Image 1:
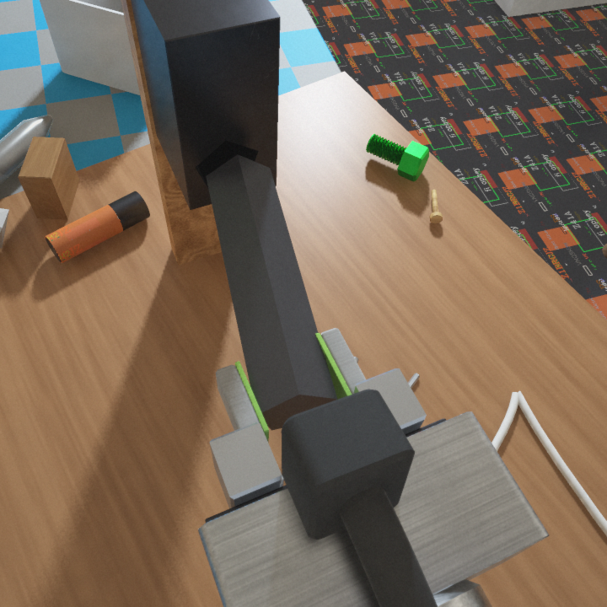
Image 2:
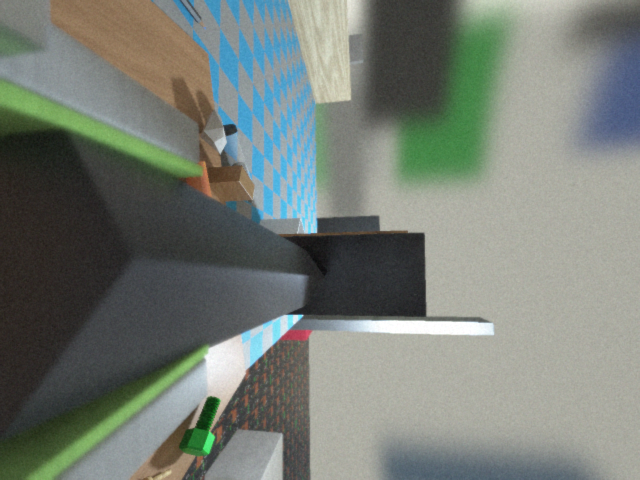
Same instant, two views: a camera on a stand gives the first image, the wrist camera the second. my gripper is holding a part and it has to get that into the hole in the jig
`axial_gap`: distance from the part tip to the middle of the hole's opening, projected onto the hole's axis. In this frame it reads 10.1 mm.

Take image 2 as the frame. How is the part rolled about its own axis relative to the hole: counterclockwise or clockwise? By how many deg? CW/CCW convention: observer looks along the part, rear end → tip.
clockwise, 0.2°
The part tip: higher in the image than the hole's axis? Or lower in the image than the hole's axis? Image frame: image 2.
lower
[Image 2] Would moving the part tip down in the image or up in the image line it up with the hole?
up
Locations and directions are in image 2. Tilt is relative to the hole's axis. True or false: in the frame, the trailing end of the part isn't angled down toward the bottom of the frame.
True
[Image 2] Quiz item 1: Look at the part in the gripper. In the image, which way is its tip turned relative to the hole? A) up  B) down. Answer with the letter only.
B
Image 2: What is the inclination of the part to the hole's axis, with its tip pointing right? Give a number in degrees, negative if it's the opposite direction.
0.8
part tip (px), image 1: (238, 179)
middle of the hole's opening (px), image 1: (227, 167)
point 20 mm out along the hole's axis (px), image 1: (242, 196)
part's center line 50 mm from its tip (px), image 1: (259, 264)
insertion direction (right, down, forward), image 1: [-0.40, -0.77, 0.49]
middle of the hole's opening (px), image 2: (299, 271)
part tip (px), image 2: (296, 277)
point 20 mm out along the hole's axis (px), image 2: (290, 277)
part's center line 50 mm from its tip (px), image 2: (262, 275)
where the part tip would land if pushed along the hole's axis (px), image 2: (300, 274)
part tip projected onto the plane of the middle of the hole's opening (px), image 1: (231, 165)
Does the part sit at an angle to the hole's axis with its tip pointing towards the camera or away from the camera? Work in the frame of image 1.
away
